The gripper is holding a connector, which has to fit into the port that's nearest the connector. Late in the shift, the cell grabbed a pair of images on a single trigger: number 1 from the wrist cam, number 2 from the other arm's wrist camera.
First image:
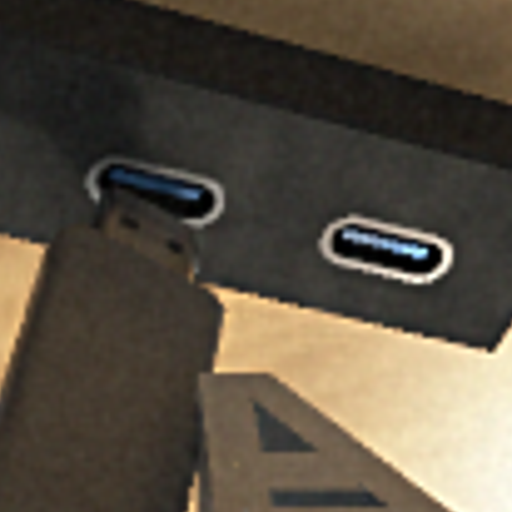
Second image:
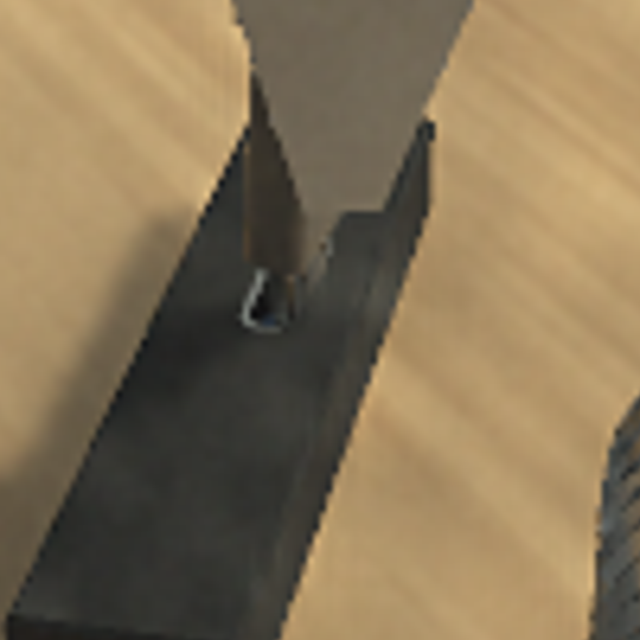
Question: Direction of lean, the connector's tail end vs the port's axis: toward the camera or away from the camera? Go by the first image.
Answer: Away
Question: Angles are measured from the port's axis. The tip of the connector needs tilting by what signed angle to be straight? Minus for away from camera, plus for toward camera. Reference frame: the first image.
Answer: -3°
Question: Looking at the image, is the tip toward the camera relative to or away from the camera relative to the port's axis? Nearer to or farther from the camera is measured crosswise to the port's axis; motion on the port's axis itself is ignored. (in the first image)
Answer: Away
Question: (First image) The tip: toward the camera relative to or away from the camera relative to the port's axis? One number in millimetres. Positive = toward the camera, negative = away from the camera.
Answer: -2
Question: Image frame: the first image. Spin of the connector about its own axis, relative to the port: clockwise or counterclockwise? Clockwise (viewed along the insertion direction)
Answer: Clockwise
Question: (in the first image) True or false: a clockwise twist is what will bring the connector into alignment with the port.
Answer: False
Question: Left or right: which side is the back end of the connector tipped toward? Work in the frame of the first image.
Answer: Left
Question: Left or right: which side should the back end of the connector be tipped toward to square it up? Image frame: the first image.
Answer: Right
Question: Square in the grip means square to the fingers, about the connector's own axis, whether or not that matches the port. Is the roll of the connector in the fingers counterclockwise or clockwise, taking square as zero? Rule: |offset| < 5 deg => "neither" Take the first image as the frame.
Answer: Clockwise
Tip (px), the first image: (151, 217)
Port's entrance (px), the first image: (156, 191)
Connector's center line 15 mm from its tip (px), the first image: (115, 359)
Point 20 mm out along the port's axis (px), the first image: (166, 376)
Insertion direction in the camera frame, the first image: [0.00, -0.71, 0.70]
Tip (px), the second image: (297, 289)
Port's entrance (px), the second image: (276, 295)
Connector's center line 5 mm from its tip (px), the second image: (300, 243)
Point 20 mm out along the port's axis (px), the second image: (269, 73)
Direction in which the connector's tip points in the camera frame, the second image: [-0.03, 0.63, 0.77]
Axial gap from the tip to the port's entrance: 1 mm
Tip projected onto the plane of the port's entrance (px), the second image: (297, 296)
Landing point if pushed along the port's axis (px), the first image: (150, 211)
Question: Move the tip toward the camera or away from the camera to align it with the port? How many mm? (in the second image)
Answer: 0 mm
